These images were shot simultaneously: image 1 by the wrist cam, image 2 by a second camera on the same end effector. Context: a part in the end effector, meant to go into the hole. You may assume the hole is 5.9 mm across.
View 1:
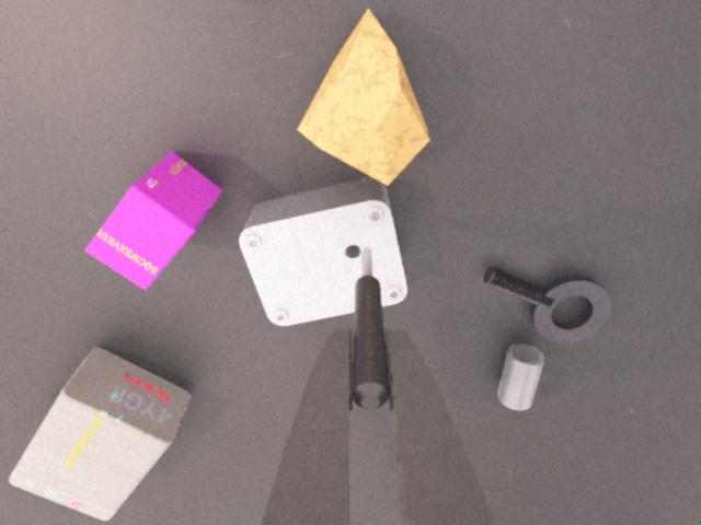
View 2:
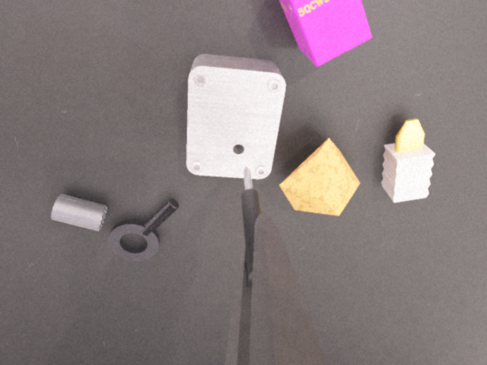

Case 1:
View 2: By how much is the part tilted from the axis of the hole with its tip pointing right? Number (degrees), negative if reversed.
0

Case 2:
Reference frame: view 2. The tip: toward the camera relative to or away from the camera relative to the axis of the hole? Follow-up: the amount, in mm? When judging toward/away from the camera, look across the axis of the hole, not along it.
6.6 mm away

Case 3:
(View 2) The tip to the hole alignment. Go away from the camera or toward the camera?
Toward

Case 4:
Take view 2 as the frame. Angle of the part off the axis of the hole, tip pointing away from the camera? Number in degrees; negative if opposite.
1
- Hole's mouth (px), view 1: (353, 252)
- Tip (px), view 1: (366, 246)
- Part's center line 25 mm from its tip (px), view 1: (367, 281)
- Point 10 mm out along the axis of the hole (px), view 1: (353, 265)
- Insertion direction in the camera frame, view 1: [0.00, -0.48, 0.88]
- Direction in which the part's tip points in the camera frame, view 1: [0.02, -0.48, 0.88]
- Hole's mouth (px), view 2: (238, 149)
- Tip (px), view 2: (246, 166)
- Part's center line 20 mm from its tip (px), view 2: (248, 186)
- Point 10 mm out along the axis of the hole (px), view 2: (239, 159)
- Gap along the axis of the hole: 5.7 mm
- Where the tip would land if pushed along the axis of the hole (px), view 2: (245, 160)
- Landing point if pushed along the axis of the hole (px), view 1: (366, 239)

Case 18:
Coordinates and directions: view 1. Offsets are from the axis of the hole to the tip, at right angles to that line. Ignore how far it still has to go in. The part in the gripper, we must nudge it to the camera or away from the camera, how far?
Away from the camera, 5.3 mm.

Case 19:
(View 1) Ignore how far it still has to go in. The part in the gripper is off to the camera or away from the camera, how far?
To the camera, 5.3 mm.
